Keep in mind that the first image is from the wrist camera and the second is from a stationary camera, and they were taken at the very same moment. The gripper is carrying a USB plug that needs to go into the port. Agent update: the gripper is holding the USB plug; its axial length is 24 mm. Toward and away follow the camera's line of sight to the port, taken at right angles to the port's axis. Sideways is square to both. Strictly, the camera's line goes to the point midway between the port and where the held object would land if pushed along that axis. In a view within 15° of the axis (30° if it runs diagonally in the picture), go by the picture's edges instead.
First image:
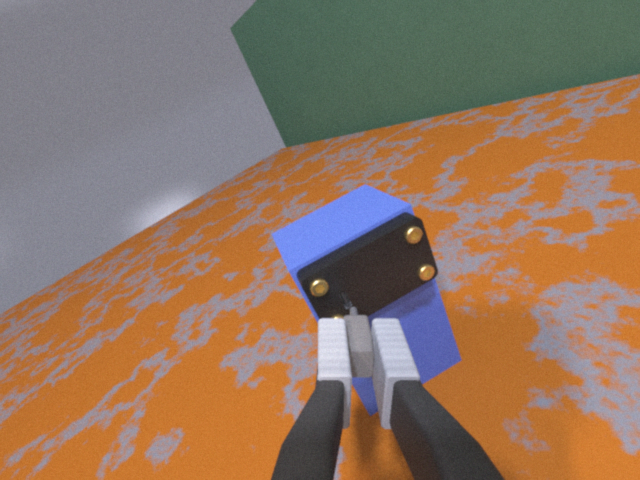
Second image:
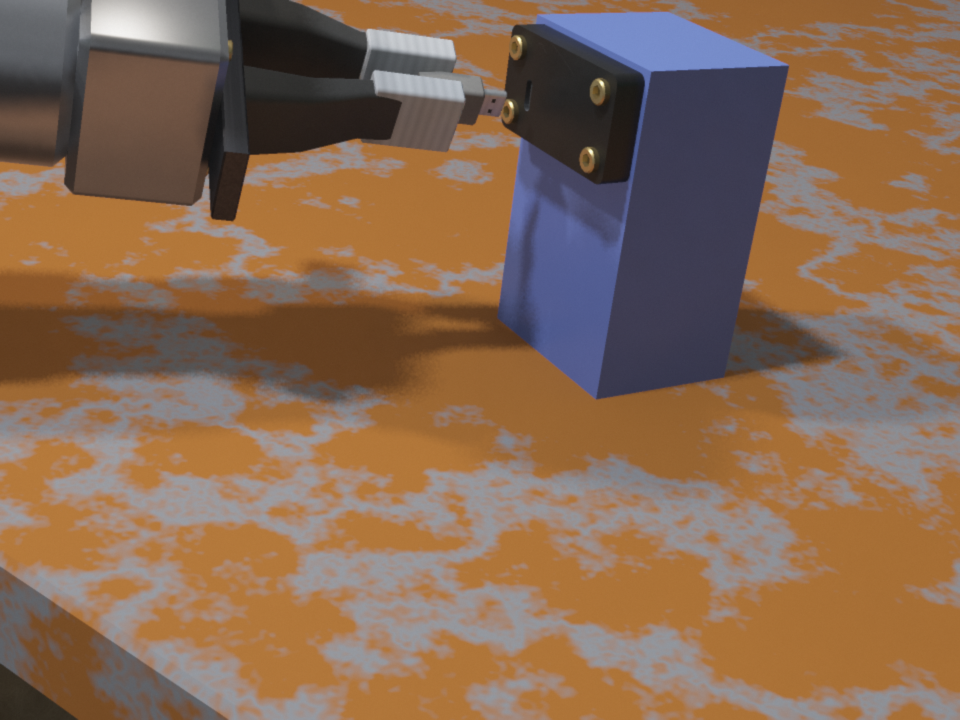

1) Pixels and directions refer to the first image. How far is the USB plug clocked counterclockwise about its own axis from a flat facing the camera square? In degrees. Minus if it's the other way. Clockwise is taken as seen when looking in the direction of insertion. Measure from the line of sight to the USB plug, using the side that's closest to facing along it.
-10

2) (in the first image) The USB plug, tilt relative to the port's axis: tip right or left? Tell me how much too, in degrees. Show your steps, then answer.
Tip at (353,316)
20 mm back along its center line: (359,354)
If it were straight, that would be at (376,351)
The difference has a component of 16.4 px left
At about 3.26 px/mm, that's 16.4 / 3.26 = 5.0 mm
Its rear end leans asin(5.0 / 20) = 14° that way, so its tip points right
=> Right, 14 deg

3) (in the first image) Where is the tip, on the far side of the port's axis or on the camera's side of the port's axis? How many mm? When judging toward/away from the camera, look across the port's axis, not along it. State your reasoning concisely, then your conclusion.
The first image: tip at (353,316), port at (345,300)
The second image: tip at (502,104), port at (528,95)
Let g be the gap along the axis, d the offset away from the first image's camera, and s the offset to the right in the first image
s ≈ -1.2 mm
In the first image it looks 6.2 mm out along the axis: 0.59 g + 0.81 d + 0.01 s = 6.2
In the second image it looks 7.0 mm out along the axis: 0.85 g + 0.11 d - 0.52 s = 7.0
Solving: g = 7.2 mm, d = 2.4 mm
=> Far side, 2.4 mm

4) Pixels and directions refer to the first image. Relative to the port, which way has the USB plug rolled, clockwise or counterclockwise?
Clockwise
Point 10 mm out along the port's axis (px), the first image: (355,314)
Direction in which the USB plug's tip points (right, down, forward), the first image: [0.00, -0.37, 0.93]
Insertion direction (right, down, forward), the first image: [-0.28, -0.33, 0.90]
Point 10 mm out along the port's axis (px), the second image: (496,96)
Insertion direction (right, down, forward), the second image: [0.86, -0.13, 0.49]
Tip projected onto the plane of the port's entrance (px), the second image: (525,103)
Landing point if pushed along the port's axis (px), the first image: (346,306)
